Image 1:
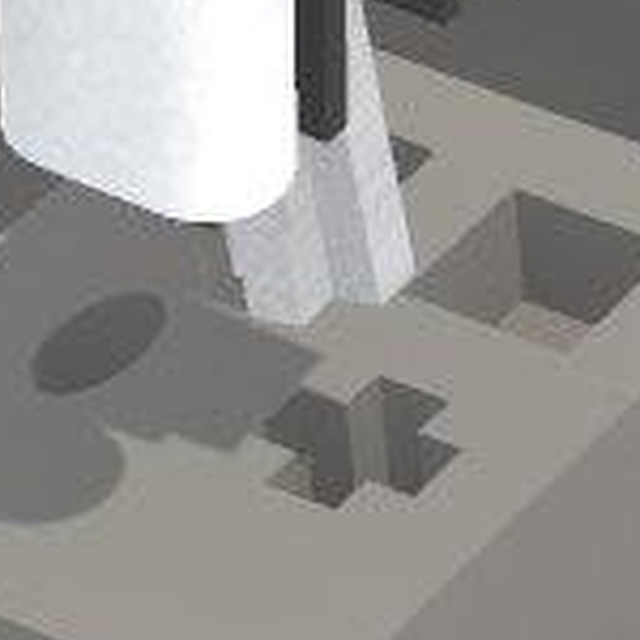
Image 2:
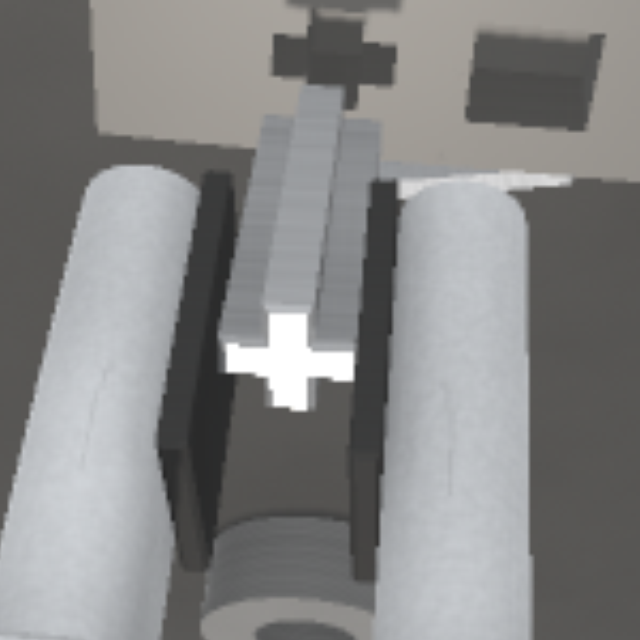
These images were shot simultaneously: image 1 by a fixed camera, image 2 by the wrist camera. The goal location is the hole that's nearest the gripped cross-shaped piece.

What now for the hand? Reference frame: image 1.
Swing the gripped cross-shaped piece's tail end 5° right and 4° to the near side, pivoting on its tip. Turn it 3° clockwise, as seen from its tail end. Move the gripped cross-shaped piece 1.0 mm right and 0.7 mm to the near side. Then push it straight in.
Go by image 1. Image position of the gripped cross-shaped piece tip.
(326, 280)
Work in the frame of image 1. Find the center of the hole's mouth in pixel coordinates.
(357, 442)
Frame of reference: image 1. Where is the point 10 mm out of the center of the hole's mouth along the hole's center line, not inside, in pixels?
(345, 321)
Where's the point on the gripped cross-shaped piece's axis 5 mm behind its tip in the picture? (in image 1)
(312, 216)
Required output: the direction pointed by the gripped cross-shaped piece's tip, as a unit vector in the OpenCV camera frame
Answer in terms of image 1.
[0.12, 0.82, 0.56]
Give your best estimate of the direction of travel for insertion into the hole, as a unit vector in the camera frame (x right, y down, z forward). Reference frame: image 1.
[0.03, 0.80, 0.60]
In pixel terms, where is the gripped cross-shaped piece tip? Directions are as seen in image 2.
(323, 131)
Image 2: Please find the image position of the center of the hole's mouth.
(333, 60)
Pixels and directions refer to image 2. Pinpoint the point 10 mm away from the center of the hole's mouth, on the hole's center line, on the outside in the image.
(325, 121)
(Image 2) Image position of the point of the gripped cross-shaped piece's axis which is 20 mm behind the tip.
(304, 258)
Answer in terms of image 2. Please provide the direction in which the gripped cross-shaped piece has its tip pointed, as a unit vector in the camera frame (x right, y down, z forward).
[0.01, -0.49, 0.87]
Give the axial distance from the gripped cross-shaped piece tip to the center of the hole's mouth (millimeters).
13.0
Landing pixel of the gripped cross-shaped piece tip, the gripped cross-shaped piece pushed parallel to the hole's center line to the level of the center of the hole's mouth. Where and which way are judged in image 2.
(333, 51)
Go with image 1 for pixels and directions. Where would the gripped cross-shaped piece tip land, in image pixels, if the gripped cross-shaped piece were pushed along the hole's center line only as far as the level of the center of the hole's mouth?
(341, 436)
